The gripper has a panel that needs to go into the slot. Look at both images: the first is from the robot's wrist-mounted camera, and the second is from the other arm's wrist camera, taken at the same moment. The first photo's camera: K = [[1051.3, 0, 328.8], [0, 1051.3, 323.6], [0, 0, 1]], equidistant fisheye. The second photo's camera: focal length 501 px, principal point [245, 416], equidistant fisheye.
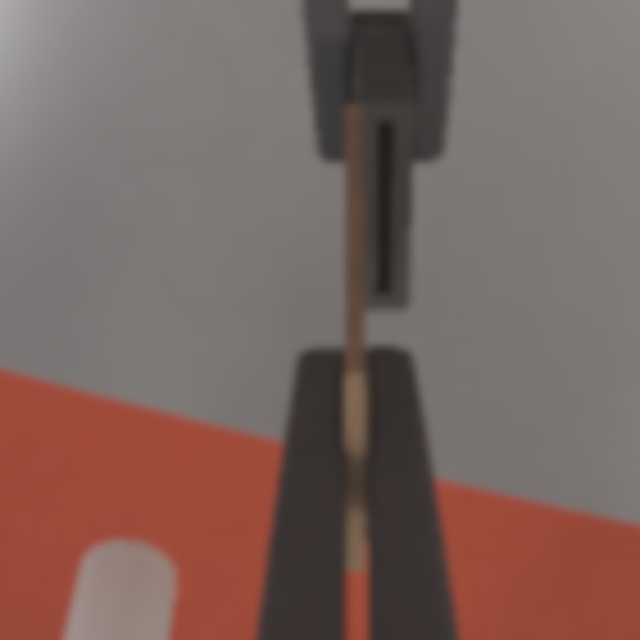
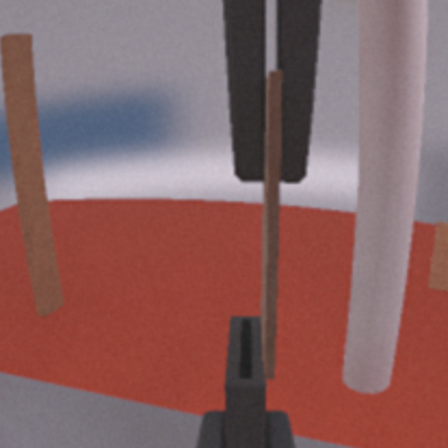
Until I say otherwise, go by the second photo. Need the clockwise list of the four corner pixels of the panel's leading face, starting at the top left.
[261, 319], [269, 319], [274, 380], [264, 380]

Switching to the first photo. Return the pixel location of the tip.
[353, 197]

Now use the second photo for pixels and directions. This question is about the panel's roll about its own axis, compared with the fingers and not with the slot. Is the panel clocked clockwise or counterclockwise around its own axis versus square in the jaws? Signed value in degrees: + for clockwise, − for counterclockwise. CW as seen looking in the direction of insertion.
0

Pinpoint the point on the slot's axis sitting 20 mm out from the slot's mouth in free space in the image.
[246, 273]

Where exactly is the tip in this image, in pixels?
[267, 345]

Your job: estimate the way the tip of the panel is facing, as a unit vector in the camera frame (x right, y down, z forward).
[0.00, 0.84, 0.55]

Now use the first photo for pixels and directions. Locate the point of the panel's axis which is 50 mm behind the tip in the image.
[355, 395]

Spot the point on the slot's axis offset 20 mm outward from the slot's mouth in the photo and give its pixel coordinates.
[388, 280]

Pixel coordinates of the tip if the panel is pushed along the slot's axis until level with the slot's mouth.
[353, 191]

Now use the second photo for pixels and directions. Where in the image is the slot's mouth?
[246, 345]

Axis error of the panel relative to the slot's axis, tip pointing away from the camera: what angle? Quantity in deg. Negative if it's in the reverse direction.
0

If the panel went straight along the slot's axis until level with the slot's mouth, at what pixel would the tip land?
[267, 353]

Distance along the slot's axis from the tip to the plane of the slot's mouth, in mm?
2 mm

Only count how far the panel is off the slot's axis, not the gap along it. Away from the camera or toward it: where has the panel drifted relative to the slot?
Toward it

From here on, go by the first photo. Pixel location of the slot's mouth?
[384, 212]

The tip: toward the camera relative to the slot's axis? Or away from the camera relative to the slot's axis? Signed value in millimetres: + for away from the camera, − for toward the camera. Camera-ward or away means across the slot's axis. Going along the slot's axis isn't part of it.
-5
